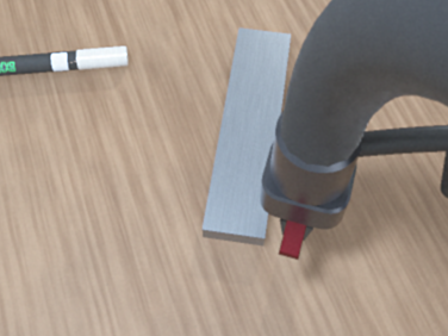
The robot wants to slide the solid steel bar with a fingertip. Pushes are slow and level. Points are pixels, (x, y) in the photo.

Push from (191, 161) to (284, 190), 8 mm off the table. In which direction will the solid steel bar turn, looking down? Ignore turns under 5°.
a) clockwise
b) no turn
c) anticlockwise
c
